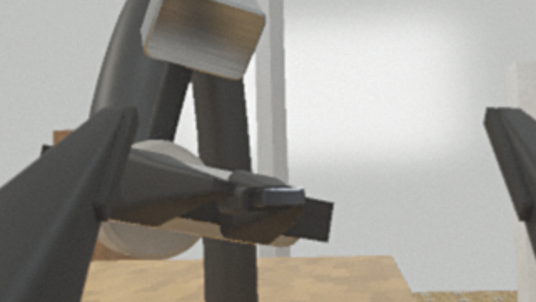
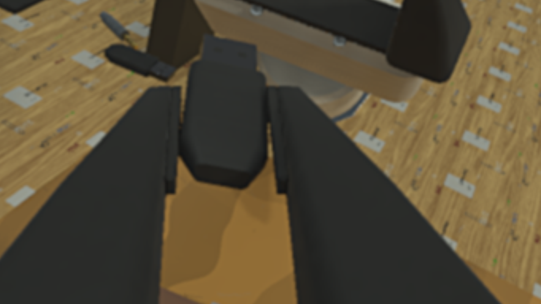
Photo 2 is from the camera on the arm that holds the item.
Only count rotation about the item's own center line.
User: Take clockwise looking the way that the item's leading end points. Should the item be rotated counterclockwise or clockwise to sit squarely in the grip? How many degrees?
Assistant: Counterclockwise, 12.1°

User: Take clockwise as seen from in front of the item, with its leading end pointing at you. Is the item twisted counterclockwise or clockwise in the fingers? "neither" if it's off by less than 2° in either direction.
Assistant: Counterclockwise

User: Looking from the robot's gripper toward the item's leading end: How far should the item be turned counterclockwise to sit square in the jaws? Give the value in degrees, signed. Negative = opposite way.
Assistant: 12.1
